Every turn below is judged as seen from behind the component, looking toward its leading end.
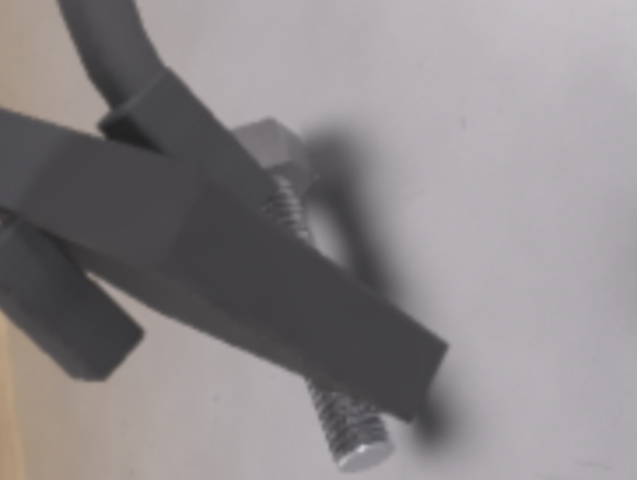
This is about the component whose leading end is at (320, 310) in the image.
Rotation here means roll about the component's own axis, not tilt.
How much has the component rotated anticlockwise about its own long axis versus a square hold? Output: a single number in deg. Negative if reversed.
-17
